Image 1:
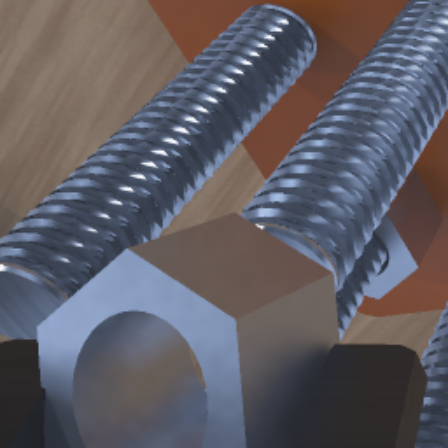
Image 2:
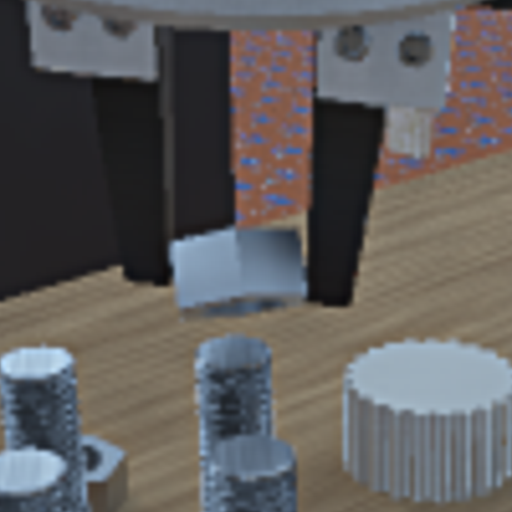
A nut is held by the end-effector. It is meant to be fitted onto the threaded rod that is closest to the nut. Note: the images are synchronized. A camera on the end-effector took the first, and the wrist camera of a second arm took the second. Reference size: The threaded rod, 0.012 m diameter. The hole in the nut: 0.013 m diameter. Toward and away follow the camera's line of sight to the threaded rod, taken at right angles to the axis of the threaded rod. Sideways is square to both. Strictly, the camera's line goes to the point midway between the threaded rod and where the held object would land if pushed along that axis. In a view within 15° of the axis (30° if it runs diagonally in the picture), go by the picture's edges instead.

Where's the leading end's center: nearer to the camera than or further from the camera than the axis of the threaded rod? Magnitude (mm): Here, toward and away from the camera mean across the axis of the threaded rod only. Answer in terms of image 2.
0.4 mm nearer
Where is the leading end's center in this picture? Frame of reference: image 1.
(248, 342)
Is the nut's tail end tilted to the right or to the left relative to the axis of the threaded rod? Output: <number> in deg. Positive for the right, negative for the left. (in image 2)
-5
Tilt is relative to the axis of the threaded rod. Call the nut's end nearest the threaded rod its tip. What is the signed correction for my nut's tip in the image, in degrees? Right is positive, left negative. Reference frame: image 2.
-5°
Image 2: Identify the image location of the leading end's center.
(243, 308)
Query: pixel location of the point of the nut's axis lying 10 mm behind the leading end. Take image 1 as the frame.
(140, 398)
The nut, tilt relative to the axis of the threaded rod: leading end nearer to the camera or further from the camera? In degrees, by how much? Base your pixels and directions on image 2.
31 deg nearer
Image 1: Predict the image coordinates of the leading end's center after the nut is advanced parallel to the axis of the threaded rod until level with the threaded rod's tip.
(293, 274)
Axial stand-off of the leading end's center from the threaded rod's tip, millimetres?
7.1 mm
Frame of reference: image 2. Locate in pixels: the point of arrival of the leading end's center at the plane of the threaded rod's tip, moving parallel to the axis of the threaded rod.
(244, 350)
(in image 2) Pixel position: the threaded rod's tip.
(233, 350)
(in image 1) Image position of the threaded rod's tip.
(275, 273)
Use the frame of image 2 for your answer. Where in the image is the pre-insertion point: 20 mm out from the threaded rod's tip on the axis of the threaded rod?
(229, 226)
